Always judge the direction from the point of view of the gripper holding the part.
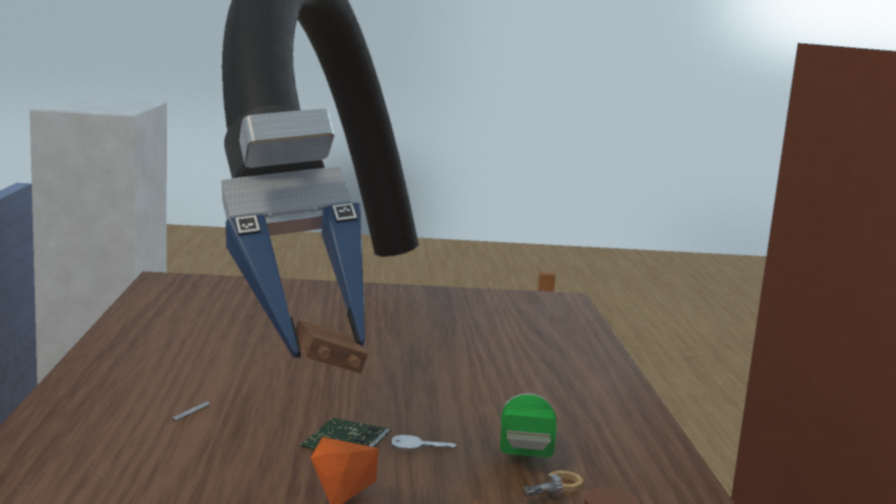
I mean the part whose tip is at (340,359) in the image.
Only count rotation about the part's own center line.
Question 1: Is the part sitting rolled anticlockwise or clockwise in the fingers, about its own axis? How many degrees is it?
Anticlockwise, 26°
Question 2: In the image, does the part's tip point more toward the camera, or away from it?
Toward
